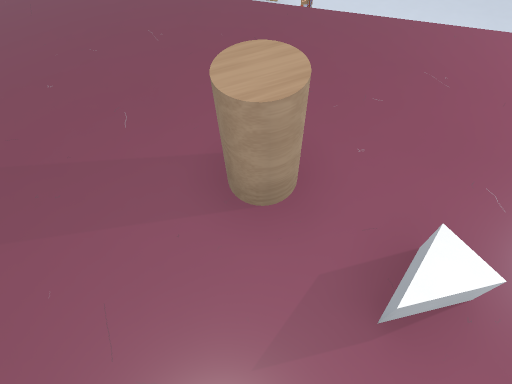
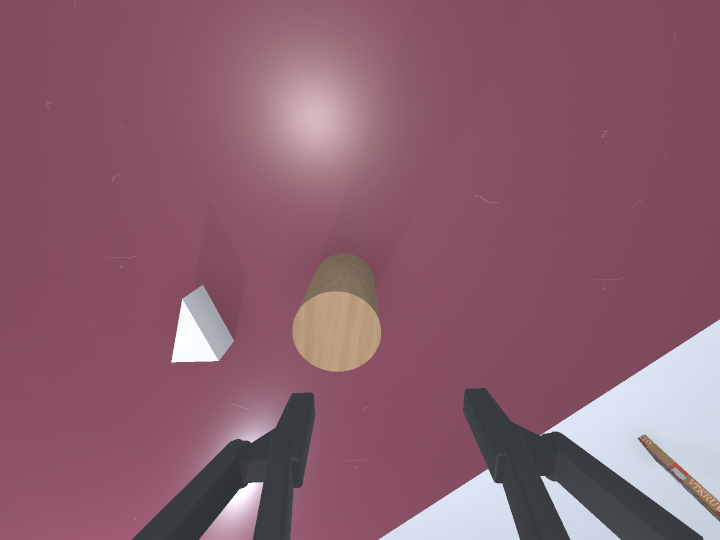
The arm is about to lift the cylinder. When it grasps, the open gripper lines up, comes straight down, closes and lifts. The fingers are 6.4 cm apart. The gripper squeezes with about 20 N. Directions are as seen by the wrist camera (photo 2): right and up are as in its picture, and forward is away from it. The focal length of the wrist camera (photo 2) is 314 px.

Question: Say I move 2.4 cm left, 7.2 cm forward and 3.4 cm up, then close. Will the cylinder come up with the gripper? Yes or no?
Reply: Yes

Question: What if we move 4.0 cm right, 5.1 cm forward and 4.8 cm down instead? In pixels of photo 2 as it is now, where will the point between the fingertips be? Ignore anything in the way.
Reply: [449, 447]

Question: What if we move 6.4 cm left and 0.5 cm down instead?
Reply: [239, 413]

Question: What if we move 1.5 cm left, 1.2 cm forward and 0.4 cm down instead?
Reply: [354, 400]

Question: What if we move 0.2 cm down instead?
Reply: [388, 408]
